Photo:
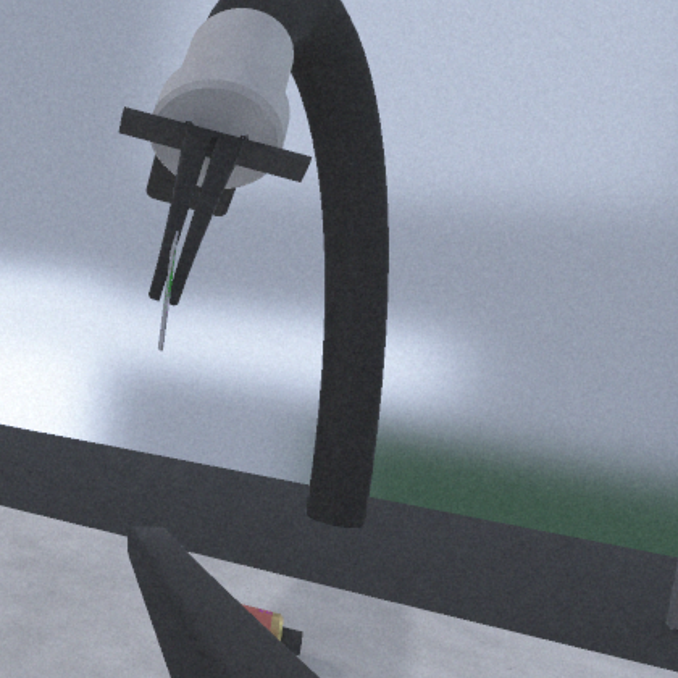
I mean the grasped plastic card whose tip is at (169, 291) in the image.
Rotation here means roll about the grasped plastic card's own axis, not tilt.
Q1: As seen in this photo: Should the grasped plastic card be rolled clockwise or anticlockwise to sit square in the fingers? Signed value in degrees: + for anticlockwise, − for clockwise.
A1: -10
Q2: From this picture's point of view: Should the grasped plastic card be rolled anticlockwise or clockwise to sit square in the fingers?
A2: Clockwise
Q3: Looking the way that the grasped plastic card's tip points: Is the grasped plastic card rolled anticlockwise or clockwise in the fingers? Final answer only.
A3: Clockwise
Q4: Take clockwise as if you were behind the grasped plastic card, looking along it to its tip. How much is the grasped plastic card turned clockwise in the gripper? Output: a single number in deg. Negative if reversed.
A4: 10
